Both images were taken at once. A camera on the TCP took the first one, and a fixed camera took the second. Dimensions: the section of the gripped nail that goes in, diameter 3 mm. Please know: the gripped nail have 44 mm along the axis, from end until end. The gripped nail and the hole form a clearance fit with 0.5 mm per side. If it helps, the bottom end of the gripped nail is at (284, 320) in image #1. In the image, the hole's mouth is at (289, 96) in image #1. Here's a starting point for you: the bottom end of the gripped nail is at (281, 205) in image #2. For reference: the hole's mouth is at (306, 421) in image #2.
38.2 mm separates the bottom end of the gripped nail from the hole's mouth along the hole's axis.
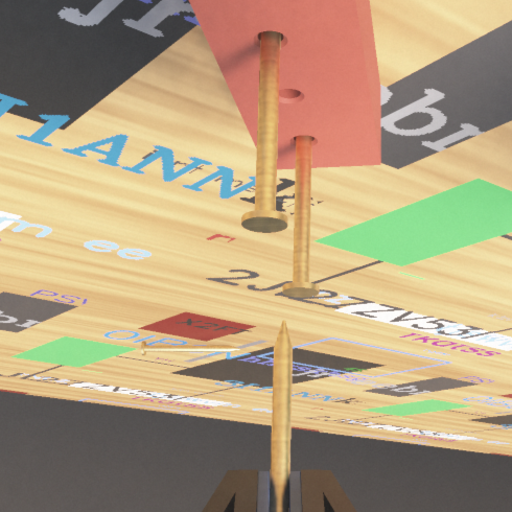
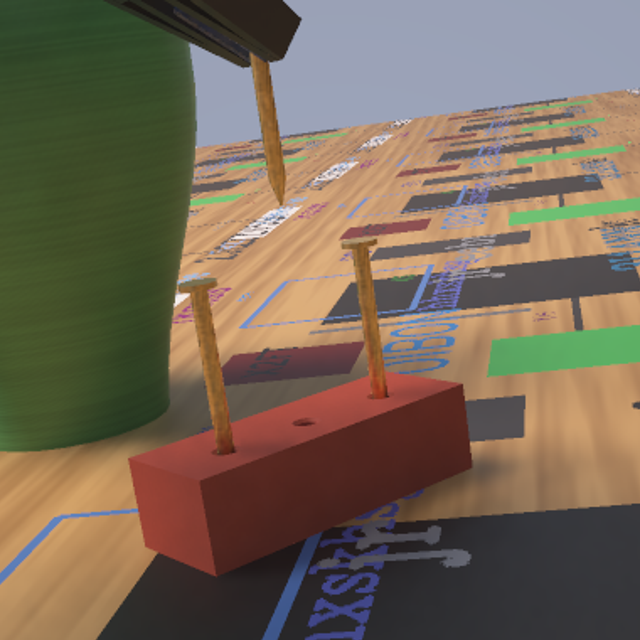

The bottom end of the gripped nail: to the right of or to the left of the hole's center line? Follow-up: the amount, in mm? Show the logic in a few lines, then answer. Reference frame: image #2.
Tip at (281, 205), hole at (306, 421)
Gap along the axis ≈ 38.2 mm
Pushed straight in, it lands at (314, 419)
Its miss has a component of 7.8 px to the right
Scale that way ≈ 5.63 px/mm
Offset = 7.8 / 5.63 = 1.4 mm
Final answer: right, 1.4 mm

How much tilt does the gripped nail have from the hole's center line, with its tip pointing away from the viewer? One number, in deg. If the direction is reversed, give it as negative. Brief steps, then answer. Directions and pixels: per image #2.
If it were straight, the gripped nail would be seen about 84° from end-on
It's seen about 84° from end-on
Its back end leans 84 - 84 = 0°
Final answer: 0

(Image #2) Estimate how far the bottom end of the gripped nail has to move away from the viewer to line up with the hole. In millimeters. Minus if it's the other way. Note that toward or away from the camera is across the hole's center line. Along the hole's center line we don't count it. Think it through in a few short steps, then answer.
Image #2: tip at (281, 205), hole at (306, 421)
Image #1: tip at (284, 320), hole at (289, 96)
Let g be the gap along the axis, d the offset away from image #2's camera, and s the offset to the right in image #2
s ≈ 1.4 mm
In image #2 it looks 37.0 mm out along the axis: 0.96 g + 0.27 d = 37.0
In image #1 it looks 0.1 mm across the axis (right is positive): 0.9 d - 0.43 s = 0.1
Solving: g = 38.3 mm, d = 0.8 mm
Final answer: -0.8

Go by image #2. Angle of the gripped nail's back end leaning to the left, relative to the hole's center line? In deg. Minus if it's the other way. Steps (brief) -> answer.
Tip at (281, 205)
20 mm back along its center line: (263, 85)
If it were straight, that would be at (263, 85)
The difference has a component of 0.0 px to the right
At about 6.03 px/mm, that's 0.0 / 6.03 = 0.0 mm
Its back end leans asin(0.0 / 20) = 0° that way
Final answer: 0
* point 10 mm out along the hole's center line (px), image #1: (287, 151)
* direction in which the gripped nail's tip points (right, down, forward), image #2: [0.14, 0.95, 0.27]
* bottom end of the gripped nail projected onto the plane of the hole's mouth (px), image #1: (289, 100)
